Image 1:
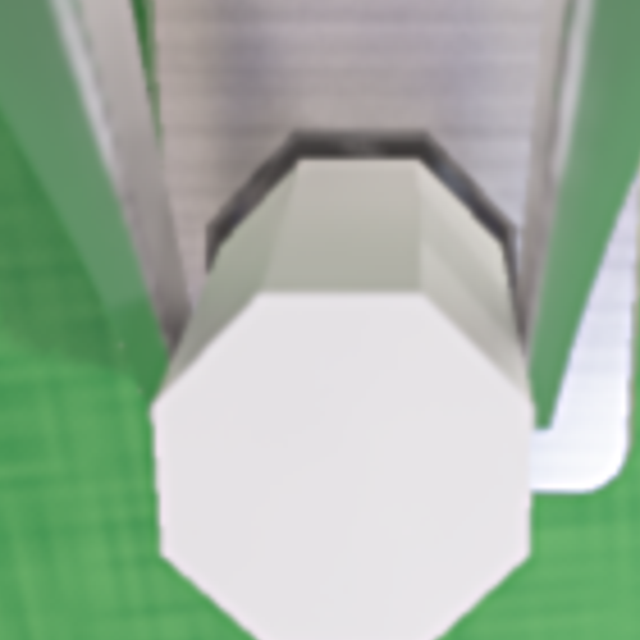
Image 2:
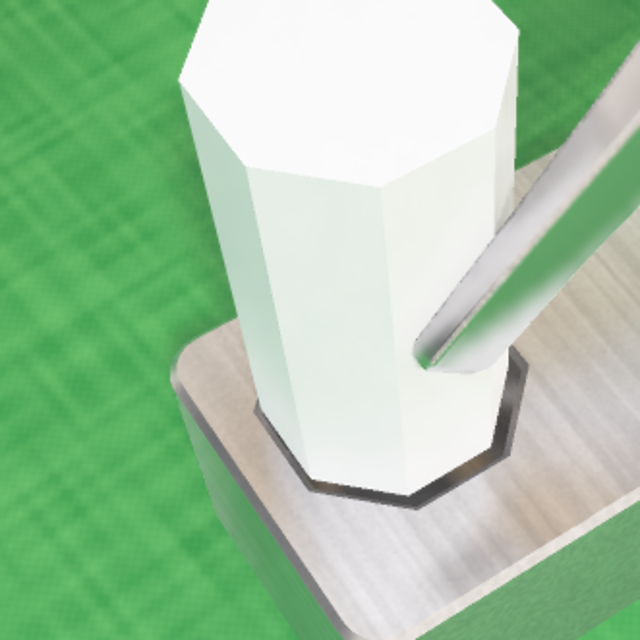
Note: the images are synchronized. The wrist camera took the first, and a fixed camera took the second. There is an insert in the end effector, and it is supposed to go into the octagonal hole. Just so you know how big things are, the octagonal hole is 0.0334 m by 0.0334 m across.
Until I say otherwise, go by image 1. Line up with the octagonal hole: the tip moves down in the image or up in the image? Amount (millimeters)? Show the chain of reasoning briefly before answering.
Tip at (361, 303), octagonal hole at (361, 291)
Gap along the axis ≈ 1.3 mm
Pushed straight in, it lands at (361, 300)
Its miss has a component of 9.0 px down in the image
Scale that way ≈ 8.75 px/mm
Offset = 9.0 / 8.75 = 1.0 mm
Answer: Up, 1.0 mm
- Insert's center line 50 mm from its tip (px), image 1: (348, 436)
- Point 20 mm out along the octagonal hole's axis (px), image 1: (357, 336)
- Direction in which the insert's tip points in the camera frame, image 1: [0.00, -0.47, 0.88]
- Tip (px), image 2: (385, 386)
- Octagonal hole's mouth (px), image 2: (392, 388)
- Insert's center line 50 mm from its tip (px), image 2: (359, 139)
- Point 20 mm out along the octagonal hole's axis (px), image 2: (384, 304)
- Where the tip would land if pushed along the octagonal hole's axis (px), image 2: (386, 391)
